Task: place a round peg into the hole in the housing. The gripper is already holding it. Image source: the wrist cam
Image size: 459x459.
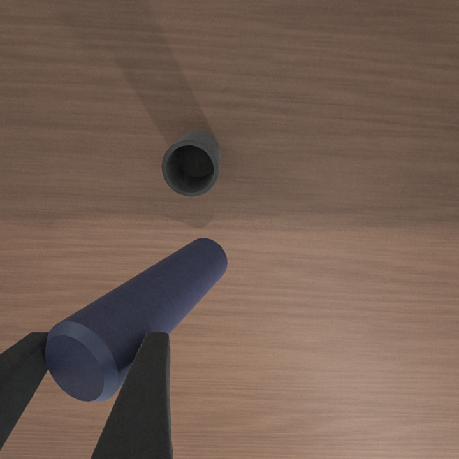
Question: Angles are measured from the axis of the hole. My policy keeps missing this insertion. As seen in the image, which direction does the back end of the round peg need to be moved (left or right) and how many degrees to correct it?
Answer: Right, 21.5 degrees

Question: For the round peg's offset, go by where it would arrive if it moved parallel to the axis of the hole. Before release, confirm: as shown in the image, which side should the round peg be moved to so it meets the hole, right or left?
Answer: Left

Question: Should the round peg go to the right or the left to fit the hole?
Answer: It should go to the left.

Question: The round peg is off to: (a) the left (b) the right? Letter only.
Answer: b

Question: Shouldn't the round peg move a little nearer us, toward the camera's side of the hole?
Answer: Yes

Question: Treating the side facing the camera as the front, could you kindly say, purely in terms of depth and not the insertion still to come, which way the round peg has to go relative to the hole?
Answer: Toward the front

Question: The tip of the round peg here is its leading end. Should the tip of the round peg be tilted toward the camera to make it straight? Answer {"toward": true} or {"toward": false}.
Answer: {"toward": true}

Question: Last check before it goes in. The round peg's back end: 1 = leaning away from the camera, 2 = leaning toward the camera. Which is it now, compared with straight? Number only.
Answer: 2

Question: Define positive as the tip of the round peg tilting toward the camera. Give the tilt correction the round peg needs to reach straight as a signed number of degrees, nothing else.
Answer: 4.7
